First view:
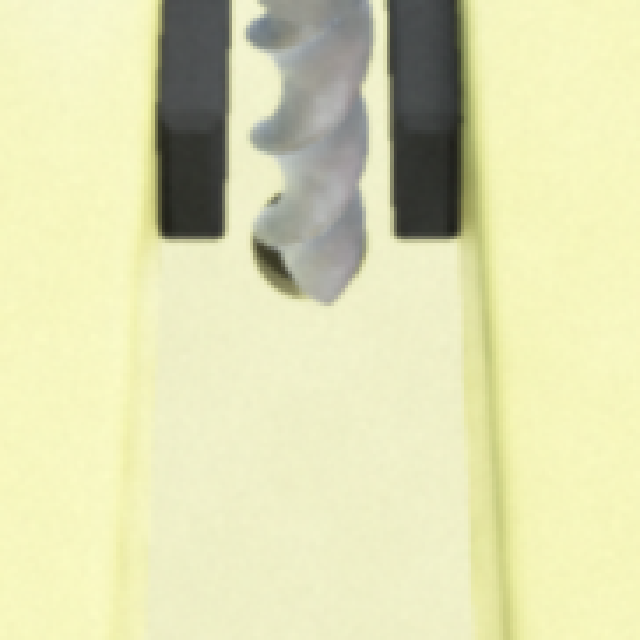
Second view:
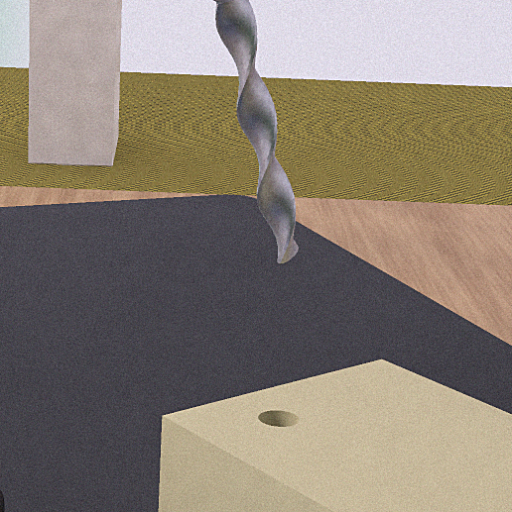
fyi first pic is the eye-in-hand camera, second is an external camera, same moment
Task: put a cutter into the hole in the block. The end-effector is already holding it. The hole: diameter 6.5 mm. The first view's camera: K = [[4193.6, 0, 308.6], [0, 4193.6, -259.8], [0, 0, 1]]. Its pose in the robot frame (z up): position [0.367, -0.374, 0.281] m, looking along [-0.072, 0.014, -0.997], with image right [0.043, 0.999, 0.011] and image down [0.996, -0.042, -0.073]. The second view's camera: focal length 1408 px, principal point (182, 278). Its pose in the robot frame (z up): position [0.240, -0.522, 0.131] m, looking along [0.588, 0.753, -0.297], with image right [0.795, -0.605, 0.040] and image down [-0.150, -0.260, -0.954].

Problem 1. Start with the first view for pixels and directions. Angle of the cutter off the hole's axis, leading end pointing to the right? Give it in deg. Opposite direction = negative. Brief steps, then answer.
Leading end at (309, 255)
30 mm back along its center line: (309, 54)
If it were straight, that would be at (316, 291)
The difference has a component of 7.4 px to the left
At about 23.54 px/mm, that's 7.4 / 23.54 = 0.3 mm
Its back end leans asin(0.3 / 30) = 1° that way, so its leading end points to the right
So: +1
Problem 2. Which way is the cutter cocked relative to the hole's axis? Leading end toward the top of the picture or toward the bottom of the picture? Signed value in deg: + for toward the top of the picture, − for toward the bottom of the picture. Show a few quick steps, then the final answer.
Leading end at (309, 255)
30 mm back along its center line: (309, 54)
If it were straight, that would be at (316, 291)
The difference has a component of 235.5 px toward the top of the picture
At about 23.65 px/mm, that's 235.5 / 23.65 = 10.0 mm
Its back end leans asin(10.0 / 30) = 19° that way, so its leading end points toward the bottom of the picture
So: -19
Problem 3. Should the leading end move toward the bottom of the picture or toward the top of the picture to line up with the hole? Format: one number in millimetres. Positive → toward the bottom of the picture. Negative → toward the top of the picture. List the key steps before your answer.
Leading end at (309, 255), hole at (309, 242)
Gap along the axis ≈ 26.9 mm
Pushed straight in, it lands at (303, 231)
Its miss has a component of 10.6 px toward the top of the picture
Scale that way ≈ 18.05 px/mm
Offset = 10.6 / 18.05 = 0.6 mm
So: +0.6
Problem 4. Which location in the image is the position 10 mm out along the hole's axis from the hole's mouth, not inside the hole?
(311, 251)
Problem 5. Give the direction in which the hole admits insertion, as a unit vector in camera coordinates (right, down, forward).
[-0.01, 0.07, 1.00]
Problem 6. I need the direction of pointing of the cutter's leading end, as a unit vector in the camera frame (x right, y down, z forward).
[0.00, 0.40, 0.92]
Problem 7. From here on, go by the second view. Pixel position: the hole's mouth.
(278, 418)
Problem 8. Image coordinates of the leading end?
(287, 254)
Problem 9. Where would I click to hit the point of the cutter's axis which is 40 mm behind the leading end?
(231, 2)
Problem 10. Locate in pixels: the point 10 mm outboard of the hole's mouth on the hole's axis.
(282, 358)
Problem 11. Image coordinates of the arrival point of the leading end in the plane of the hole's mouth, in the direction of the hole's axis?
(277, 419)
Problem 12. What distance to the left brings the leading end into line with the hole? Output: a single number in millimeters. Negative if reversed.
-0.2
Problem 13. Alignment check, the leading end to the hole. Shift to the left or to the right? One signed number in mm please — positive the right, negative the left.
+0.2
